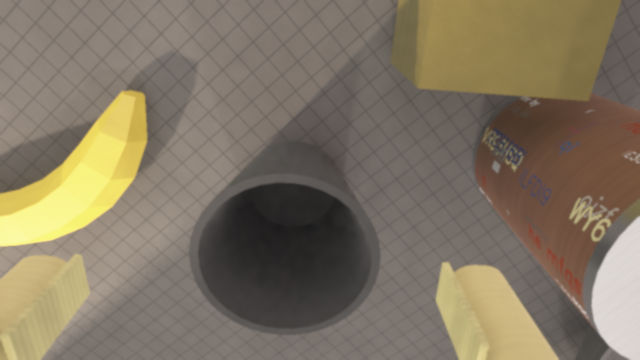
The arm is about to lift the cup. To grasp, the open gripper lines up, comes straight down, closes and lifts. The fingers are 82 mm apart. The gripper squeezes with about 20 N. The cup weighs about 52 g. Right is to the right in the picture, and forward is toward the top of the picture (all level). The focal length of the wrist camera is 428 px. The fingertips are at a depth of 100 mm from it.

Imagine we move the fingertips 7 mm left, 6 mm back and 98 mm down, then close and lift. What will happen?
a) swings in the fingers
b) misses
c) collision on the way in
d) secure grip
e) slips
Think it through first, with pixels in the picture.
Open fingertips: (182, 152) and (365, 157)
Their height above the table: 35 mm
Way in: clear.
The fingers overlap it by 37 mm from their tips.
They meet a corner or a slope.
That's too steep for friction to hold.
Answer: e
